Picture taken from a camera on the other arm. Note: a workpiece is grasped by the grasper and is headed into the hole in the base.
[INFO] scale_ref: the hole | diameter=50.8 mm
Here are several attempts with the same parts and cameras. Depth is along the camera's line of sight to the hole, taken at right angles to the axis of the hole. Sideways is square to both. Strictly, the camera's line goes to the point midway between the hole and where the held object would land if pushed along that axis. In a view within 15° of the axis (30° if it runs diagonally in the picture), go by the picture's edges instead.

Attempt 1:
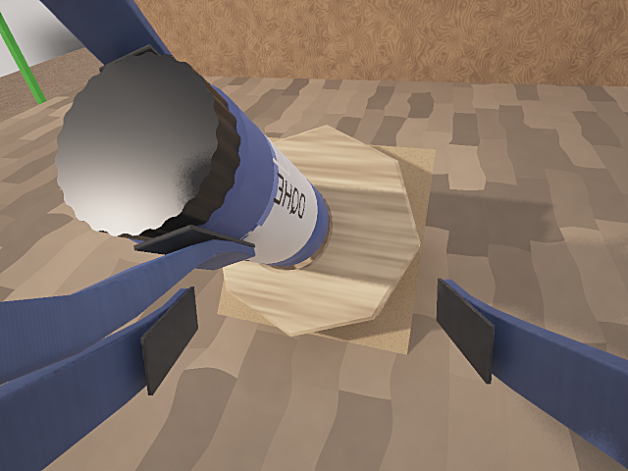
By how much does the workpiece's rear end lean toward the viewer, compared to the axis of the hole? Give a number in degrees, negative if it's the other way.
0
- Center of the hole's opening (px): (286, 226)
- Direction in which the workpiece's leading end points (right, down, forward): [0.24, 0.13, 0.96]
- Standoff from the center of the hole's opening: 9.6 mm

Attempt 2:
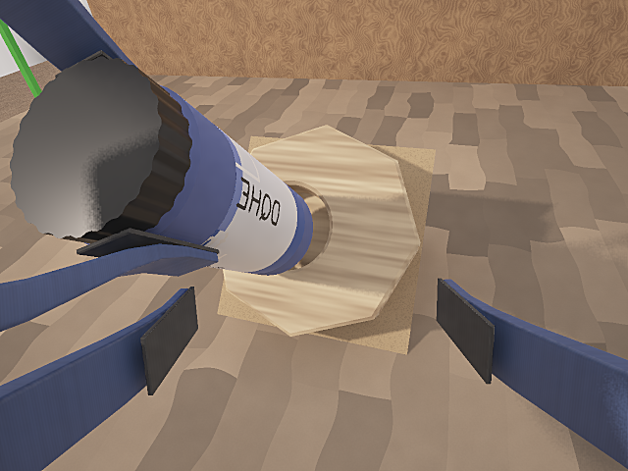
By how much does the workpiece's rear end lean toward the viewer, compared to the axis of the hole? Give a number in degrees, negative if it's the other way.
-3
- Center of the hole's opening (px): (286, 226)
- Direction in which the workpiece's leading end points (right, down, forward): [0.29, 0.17, 0.94]
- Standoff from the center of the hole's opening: 12.7 mm

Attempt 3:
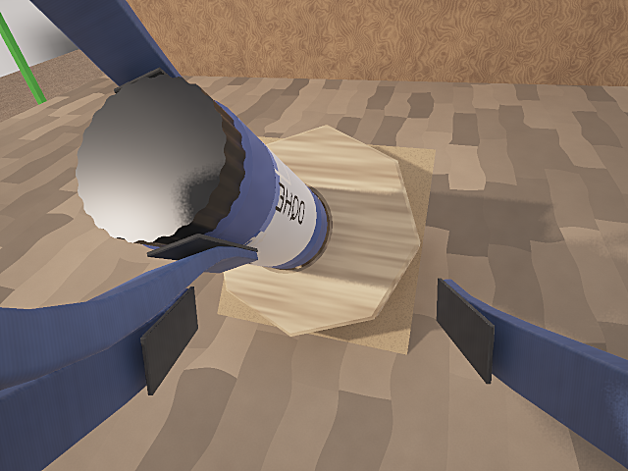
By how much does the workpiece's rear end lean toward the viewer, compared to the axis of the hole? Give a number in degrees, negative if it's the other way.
0
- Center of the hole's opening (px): (286, 226)
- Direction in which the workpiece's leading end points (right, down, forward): [0.24, 0.13, 0.96]
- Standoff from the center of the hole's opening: 0.8 mm
